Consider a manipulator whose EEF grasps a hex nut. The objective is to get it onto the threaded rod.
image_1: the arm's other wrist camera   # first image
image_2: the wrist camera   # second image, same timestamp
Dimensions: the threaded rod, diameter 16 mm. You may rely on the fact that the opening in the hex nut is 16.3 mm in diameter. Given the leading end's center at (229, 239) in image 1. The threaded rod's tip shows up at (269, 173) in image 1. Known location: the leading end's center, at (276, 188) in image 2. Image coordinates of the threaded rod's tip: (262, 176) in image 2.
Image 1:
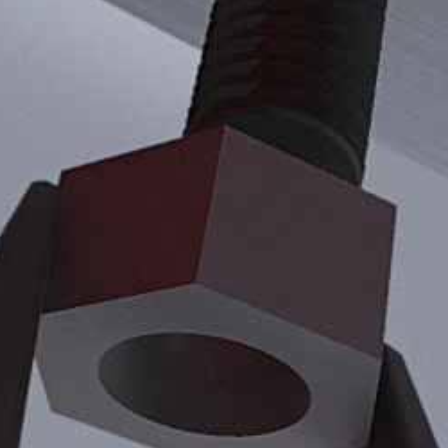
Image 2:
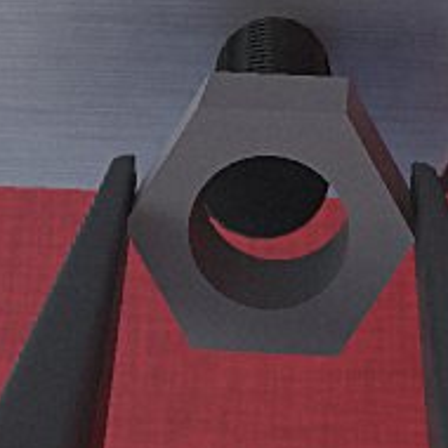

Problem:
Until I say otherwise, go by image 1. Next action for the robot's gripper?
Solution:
Move the hex nut 2.2 mm right. Then guide it straight on.
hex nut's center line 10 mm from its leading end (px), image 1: (210, 347)
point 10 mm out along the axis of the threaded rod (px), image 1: (251, 271)
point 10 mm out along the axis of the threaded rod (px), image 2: (258, 208)
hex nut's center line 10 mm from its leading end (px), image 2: (270, 220)
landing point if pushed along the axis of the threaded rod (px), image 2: (278, 166)
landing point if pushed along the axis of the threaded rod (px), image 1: (243, 172)
